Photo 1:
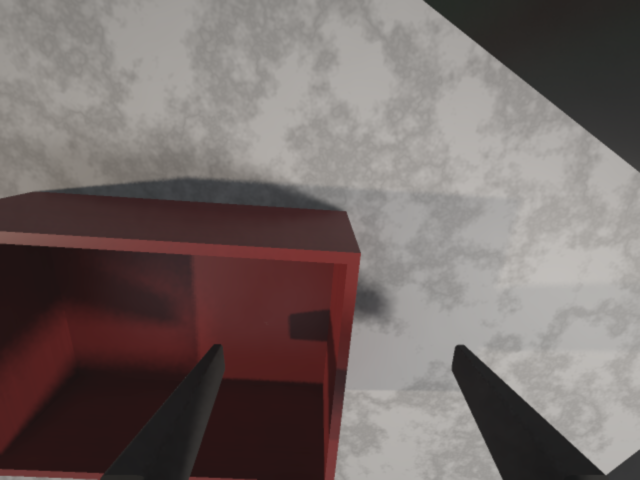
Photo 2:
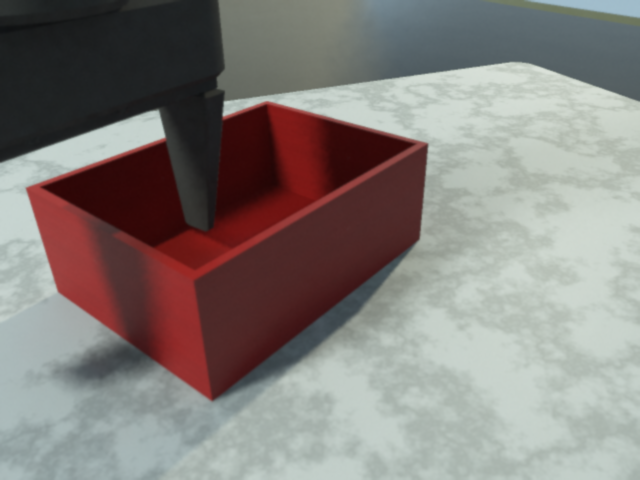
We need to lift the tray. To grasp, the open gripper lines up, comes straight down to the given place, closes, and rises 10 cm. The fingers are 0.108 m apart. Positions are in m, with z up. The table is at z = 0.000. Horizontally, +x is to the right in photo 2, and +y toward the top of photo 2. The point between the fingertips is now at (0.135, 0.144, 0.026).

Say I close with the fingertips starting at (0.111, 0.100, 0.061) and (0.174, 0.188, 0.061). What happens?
The fingers miss it, and close on air.
